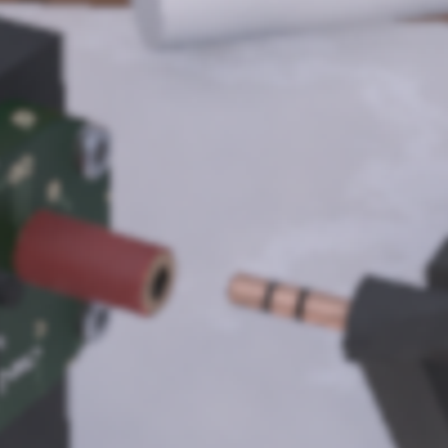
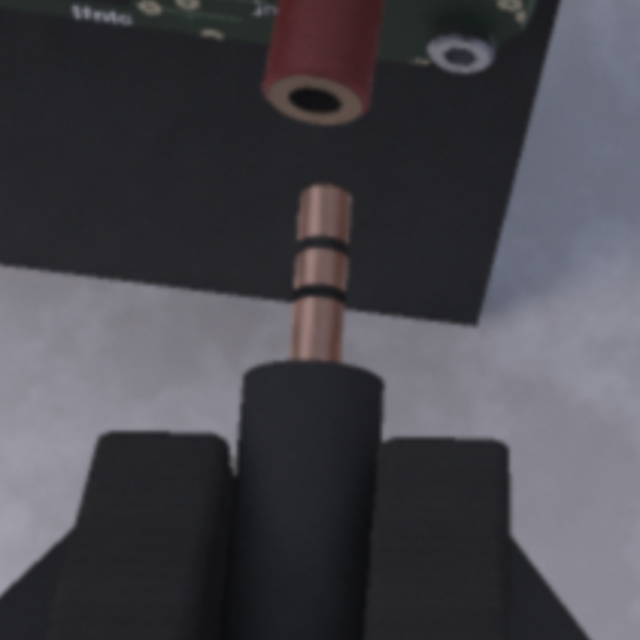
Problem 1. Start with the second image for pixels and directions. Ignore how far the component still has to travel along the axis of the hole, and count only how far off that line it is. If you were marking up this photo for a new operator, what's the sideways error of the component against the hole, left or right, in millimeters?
Right, 2 mm
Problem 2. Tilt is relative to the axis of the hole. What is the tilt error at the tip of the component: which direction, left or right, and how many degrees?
Left, 5°
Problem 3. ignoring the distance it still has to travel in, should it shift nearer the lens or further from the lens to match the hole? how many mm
further from the lens, 1 mm
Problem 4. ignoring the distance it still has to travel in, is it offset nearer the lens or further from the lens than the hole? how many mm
nearer the lens, 1 mm
